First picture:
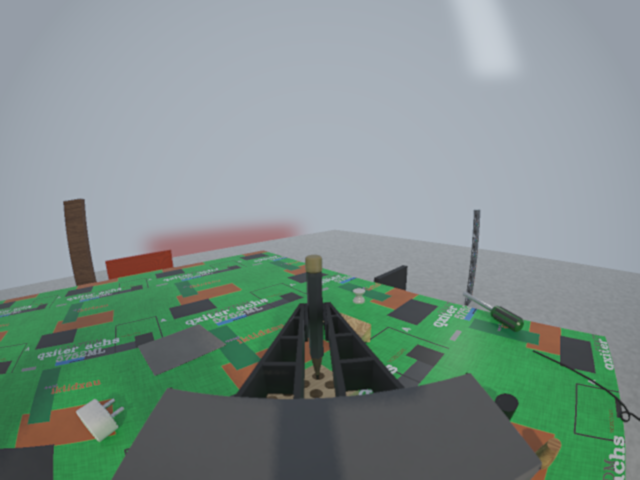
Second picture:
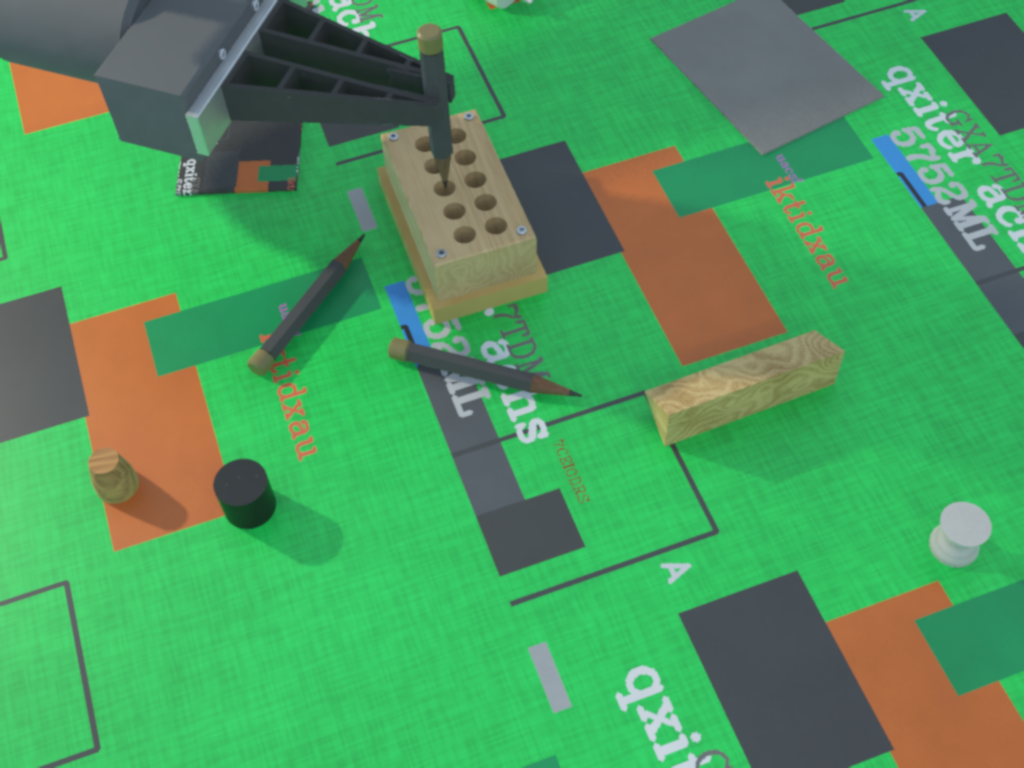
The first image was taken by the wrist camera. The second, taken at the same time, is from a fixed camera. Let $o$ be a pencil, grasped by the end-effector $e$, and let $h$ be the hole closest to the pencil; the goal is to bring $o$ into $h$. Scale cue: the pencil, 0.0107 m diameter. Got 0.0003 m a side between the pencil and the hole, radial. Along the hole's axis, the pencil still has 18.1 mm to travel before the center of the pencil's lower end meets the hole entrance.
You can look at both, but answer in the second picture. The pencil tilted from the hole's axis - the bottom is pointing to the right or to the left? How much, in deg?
0.0°
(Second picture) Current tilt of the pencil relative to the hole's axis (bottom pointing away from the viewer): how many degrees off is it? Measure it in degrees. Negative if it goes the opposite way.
0.6
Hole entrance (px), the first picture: x=316, y=393
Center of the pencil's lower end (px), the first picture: x=317, y=379
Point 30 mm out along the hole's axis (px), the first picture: x=314, y=366
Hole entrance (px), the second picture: x=454, y=211
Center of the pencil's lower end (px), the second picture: x=445, y=187
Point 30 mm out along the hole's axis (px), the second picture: x=450, y=168
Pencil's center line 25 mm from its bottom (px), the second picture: x=441, y=151
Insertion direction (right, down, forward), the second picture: [0.03, 0.56, 0.83]
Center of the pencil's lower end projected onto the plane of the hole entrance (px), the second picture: x=448, y=212
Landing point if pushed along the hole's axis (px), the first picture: x=318, y=395
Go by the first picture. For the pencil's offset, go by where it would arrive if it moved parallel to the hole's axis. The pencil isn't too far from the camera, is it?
No, it isn't.
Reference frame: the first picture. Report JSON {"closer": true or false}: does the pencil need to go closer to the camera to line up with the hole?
{"closer": false}
